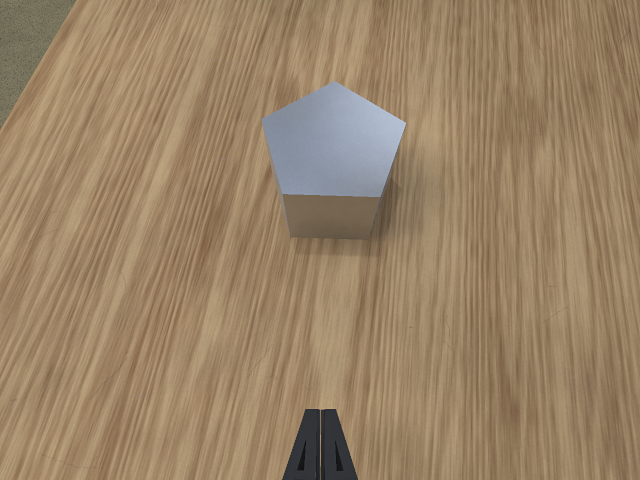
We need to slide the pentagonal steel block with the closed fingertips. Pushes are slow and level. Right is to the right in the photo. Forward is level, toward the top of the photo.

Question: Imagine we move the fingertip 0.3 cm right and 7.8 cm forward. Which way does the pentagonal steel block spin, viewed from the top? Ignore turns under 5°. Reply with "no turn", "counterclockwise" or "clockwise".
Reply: no turn

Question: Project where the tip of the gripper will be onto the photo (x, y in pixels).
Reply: [328, 188]

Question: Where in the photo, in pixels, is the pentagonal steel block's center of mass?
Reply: [331, 168]

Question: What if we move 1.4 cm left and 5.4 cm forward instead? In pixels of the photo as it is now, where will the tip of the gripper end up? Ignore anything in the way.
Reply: [280, 247]
